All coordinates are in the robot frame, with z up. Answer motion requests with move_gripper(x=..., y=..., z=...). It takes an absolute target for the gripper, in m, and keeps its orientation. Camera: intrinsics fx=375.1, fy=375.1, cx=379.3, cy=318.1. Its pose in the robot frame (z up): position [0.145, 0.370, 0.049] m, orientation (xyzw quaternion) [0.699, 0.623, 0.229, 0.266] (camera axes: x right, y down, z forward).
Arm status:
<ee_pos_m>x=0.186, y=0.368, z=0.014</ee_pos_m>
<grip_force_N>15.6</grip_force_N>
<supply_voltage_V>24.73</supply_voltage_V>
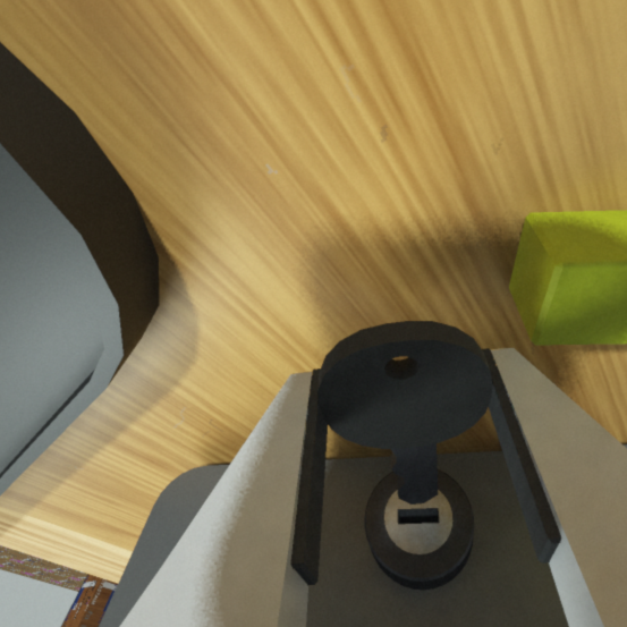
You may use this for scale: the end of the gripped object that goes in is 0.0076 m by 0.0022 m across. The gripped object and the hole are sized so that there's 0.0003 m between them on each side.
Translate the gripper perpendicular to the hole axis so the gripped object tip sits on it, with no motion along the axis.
move_gripper(x=0.186, y=0.368, z=0.014)
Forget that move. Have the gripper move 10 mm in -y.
move_gripper(x=0.186, y=0.358, z=0.014)
